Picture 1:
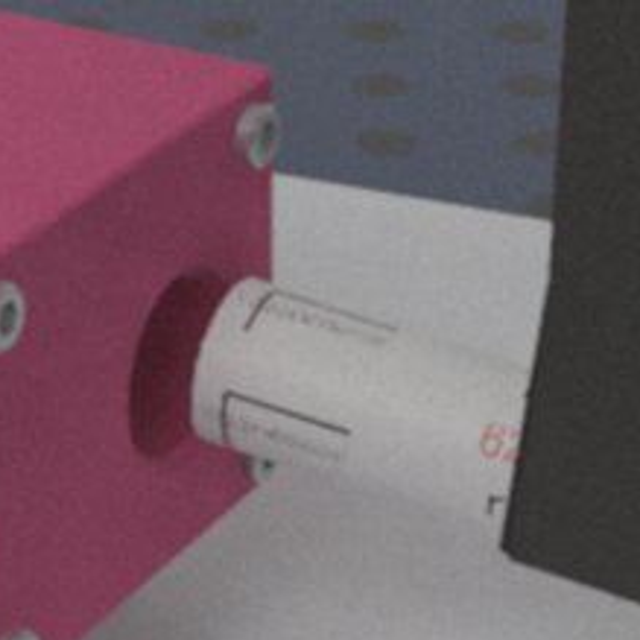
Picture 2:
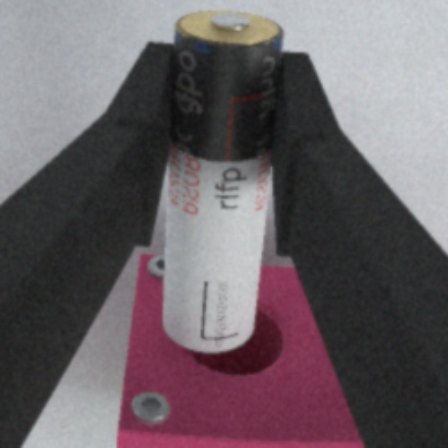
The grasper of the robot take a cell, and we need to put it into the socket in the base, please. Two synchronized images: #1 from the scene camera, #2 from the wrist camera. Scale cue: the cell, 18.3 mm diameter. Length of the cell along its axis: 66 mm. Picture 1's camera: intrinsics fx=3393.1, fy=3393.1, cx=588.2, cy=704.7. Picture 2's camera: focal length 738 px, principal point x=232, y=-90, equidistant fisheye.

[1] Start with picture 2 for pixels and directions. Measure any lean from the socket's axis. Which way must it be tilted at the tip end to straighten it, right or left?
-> left
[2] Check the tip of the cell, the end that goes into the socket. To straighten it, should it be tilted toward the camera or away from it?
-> Away from it
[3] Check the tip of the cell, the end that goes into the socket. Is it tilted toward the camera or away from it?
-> Toward the camera
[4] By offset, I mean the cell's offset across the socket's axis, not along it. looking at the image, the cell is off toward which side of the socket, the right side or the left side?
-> the left side
